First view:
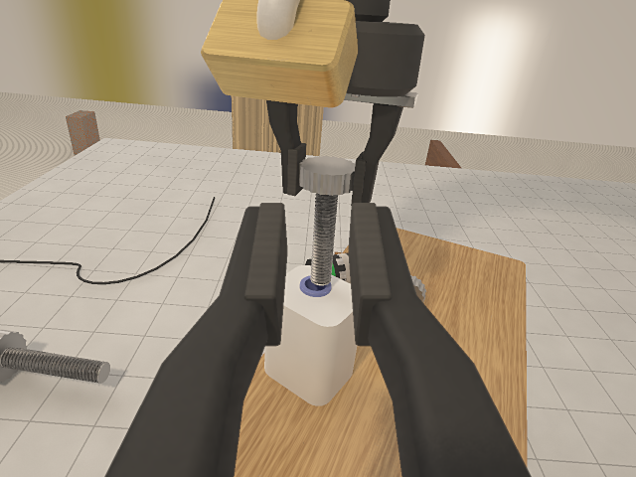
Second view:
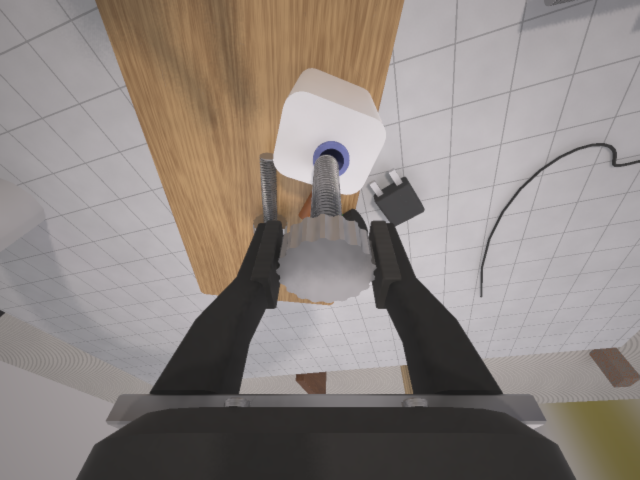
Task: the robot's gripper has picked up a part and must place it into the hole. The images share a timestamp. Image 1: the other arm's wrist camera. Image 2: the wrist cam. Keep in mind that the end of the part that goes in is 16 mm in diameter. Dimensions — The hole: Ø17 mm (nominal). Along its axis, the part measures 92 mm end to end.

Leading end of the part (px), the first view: (320, 280)
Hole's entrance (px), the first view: (315, 284)
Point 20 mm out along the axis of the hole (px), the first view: (317, 262)
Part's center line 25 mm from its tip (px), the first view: (322, 252)
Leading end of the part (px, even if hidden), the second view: (326, 165)
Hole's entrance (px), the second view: (331, 161)
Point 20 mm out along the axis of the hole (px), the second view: (330, 175)
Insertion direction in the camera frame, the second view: [0.03, -0.67, 0.74]
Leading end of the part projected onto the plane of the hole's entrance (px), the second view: (326, 163)
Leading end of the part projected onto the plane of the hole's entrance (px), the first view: (320, 284)

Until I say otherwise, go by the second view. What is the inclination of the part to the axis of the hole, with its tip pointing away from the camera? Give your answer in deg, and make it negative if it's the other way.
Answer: -1

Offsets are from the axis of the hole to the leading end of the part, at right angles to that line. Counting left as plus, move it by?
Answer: -3 mm

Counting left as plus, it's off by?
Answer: 3 mm

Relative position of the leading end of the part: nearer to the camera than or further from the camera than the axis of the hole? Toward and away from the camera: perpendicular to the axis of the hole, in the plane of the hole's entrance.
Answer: Further

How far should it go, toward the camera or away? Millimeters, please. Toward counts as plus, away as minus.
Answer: +2 mm

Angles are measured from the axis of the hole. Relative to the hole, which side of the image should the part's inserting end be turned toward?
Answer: Right

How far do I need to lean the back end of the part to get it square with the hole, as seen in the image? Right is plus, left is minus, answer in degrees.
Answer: -2°

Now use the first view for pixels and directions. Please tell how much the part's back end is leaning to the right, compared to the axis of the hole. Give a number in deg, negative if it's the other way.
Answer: -1

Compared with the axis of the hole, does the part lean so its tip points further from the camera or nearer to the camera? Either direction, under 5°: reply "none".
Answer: none

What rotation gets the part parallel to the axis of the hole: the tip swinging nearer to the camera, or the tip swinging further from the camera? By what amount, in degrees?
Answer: Further, 1°
